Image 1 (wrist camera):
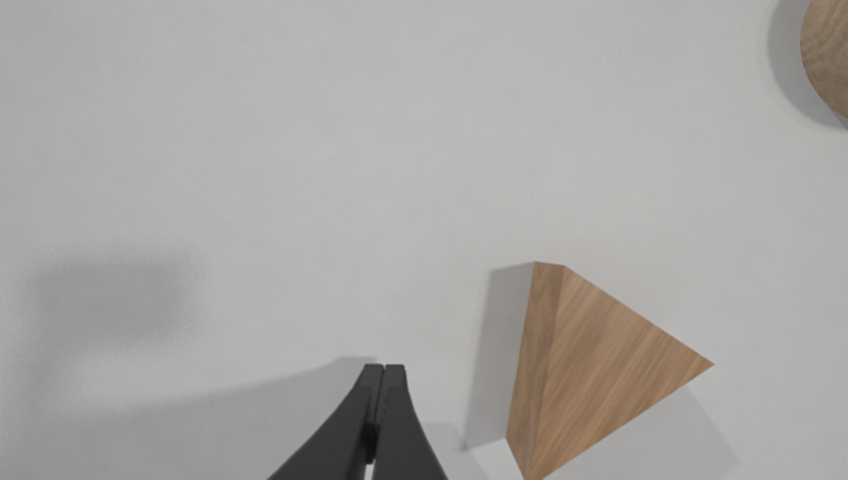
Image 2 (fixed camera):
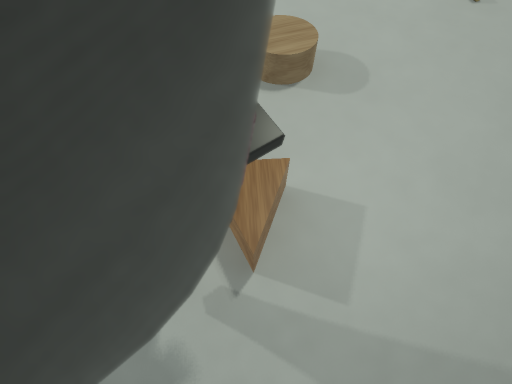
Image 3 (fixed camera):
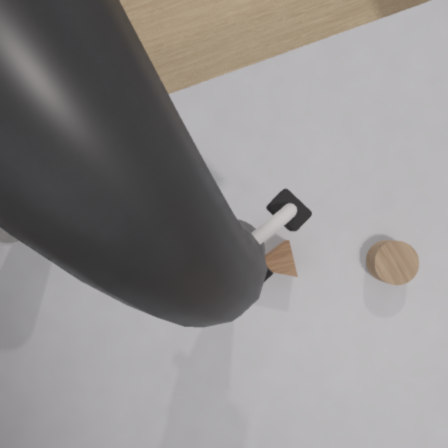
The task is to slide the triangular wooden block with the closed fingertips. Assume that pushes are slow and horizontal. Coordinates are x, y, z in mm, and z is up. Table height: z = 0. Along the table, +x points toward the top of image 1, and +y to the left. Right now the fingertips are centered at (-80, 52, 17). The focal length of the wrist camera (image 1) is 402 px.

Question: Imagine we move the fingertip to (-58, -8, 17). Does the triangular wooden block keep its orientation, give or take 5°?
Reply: No
